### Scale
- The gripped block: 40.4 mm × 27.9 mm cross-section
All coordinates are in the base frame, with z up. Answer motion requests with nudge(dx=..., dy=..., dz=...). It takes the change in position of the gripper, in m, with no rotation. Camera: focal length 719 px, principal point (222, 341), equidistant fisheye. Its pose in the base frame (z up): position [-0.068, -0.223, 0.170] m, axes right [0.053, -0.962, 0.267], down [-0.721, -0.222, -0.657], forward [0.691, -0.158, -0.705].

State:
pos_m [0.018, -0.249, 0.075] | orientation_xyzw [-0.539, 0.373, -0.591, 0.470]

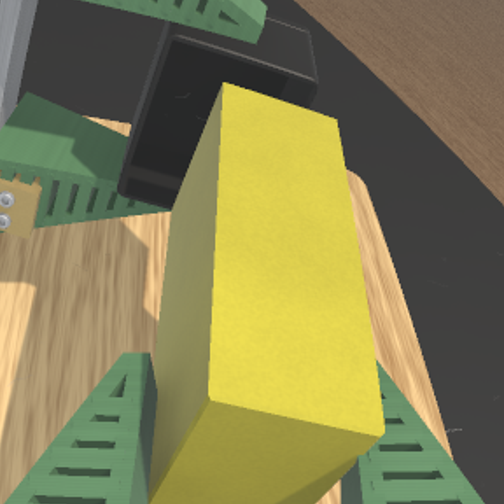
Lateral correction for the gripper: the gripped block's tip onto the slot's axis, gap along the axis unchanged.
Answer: nudge(dx=-0.001, dy=0.010, dz=0.002)
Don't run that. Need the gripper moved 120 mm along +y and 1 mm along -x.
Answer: nudge(dx=-0.001, dy=0.120, dz=0.000)
